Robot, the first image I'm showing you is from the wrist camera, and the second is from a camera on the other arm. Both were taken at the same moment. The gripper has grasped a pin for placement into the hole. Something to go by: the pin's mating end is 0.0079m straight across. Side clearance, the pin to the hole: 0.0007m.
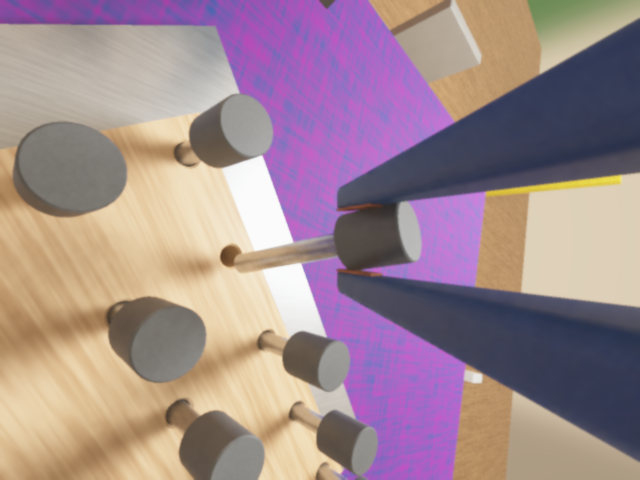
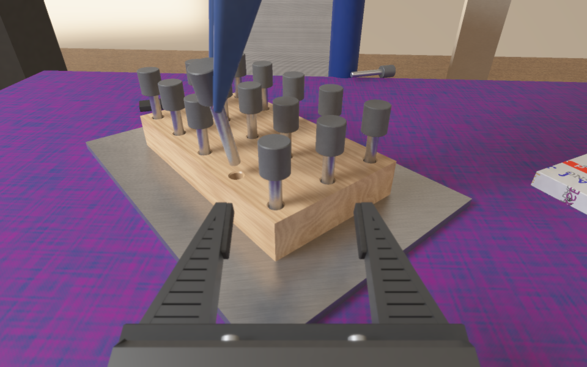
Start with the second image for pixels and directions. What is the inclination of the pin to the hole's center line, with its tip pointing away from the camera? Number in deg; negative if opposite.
11

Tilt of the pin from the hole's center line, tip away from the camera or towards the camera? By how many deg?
away, 11°

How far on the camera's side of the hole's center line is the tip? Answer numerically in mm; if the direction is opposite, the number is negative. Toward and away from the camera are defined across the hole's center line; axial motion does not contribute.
-3

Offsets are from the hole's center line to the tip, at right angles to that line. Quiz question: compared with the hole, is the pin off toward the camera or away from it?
Away from it
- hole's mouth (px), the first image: [231, 256]
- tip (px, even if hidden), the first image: [240, 264]
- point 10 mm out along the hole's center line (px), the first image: [243, 257]
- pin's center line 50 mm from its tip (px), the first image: [349, 242]
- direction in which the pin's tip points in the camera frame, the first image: [-0.81, 0.17, 0.56]
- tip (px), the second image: [235, 163]
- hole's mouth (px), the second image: [236, 175]
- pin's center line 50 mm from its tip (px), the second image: [213, 97]
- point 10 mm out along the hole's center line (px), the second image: [235, 162]
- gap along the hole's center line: 8 mm
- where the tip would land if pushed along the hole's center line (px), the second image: [236, 173]
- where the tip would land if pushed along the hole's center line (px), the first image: [230, 263]
